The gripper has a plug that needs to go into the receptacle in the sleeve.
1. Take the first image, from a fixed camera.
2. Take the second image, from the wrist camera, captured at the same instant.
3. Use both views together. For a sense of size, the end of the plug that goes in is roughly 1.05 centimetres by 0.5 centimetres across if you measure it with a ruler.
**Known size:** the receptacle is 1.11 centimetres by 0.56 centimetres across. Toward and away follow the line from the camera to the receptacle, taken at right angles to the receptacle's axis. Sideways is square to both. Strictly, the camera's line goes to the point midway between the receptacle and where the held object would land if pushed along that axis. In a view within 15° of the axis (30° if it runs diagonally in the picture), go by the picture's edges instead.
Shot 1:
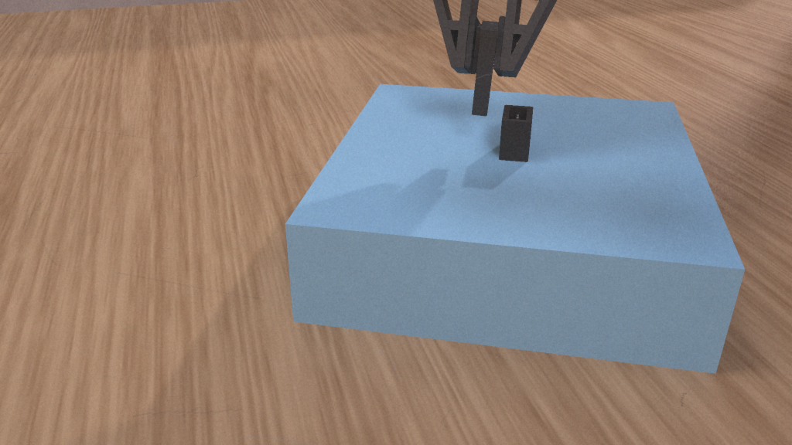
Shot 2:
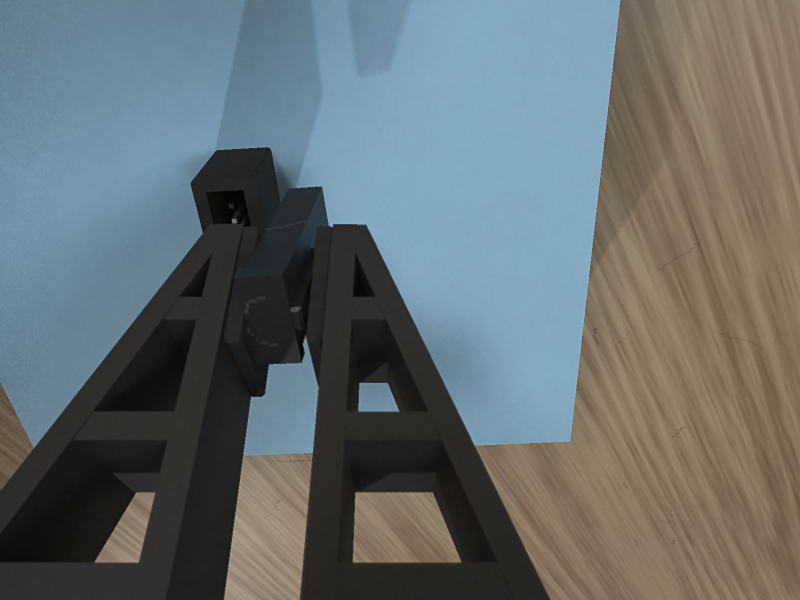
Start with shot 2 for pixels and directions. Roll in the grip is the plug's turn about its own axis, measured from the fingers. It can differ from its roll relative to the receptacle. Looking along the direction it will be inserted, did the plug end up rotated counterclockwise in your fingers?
Yes

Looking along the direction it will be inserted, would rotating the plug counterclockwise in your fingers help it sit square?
No

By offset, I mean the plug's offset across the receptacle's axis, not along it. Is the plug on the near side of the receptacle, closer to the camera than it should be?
Yes

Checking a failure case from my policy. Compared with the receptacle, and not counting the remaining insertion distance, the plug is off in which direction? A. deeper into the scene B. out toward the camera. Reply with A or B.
B

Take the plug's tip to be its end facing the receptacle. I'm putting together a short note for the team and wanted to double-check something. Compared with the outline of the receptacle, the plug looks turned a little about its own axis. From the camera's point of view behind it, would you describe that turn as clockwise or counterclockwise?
Counterclockwise

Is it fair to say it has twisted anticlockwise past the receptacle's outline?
Yes

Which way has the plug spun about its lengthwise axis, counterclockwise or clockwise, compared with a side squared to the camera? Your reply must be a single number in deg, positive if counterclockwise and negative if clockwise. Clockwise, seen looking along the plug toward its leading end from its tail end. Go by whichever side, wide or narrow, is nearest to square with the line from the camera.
30

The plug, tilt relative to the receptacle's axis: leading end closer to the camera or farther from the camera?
closer

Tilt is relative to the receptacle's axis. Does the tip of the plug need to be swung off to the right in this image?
No.

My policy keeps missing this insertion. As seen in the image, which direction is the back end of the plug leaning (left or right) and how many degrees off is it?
Left, 3 degrees

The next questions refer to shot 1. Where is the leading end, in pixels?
(480, 110)

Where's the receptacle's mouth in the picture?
(517, 113)

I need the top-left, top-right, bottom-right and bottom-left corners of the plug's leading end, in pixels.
(473, 104), (488, 105), (486, 116), (471, 115)

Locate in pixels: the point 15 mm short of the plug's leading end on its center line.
(485, 66)

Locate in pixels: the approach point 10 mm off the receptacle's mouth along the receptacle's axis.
(520, 83)

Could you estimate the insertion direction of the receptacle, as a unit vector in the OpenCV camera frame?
[0.00, 0.88, 0.48]

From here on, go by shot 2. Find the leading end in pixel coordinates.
(311, 219)

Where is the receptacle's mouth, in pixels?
(232, 225)

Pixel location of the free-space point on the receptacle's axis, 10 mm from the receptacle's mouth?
(215, 255)

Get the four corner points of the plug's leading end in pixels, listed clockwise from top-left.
(289, 187), (322, 185), (333, 249), (301, 251)

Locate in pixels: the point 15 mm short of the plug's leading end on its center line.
(291, 267)

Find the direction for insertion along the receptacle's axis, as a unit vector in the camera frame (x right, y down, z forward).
[0.00, -0.52, 0.85]

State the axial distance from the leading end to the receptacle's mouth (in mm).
0

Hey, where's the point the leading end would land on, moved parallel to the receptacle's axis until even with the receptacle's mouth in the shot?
(312, 218)

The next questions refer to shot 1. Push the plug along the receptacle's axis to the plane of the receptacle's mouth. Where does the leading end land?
(480, 111)

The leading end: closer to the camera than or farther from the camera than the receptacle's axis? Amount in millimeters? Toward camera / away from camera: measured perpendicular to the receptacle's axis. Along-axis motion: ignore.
0 mm
